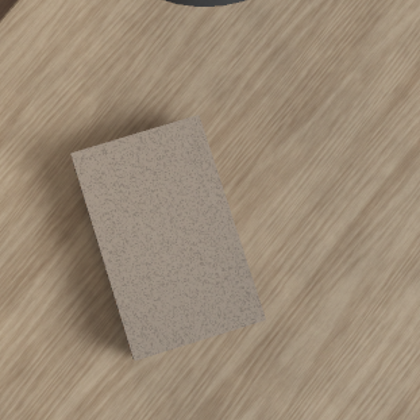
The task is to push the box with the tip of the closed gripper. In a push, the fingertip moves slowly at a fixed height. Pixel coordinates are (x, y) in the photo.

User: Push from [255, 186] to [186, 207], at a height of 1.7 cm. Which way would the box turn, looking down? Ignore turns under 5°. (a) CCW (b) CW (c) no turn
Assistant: a

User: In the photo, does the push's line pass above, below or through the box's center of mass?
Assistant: Above it

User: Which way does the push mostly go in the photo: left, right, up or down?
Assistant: left
